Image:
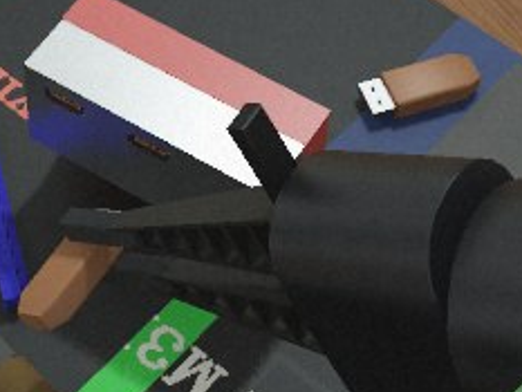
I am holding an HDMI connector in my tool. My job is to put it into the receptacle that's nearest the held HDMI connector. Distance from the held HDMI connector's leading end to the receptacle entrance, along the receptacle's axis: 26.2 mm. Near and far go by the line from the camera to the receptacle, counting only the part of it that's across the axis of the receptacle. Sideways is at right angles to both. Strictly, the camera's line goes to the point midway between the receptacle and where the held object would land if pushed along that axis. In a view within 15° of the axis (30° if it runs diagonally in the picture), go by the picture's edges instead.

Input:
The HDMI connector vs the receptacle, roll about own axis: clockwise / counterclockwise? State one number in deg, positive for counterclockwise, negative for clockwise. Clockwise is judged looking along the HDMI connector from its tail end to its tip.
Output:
+35.4

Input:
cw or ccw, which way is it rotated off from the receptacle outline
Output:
ccw

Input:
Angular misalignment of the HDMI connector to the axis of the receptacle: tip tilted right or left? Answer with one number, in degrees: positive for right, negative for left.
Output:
0.0

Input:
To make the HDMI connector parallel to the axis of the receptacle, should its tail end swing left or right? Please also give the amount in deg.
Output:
0.0 degrees

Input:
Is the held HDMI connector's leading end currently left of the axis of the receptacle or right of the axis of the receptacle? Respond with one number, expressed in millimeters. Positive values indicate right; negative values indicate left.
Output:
+4.9

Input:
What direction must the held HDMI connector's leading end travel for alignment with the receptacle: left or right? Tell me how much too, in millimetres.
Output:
left, 4.9 mm
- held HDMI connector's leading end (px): (116, 214)
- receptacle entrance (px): (148, 148)
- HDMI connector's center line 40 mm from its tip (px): (40, 312)
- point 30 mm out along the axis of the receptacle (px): (94, 216)
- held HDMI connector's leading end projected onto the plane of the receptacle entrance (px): (163, 155)
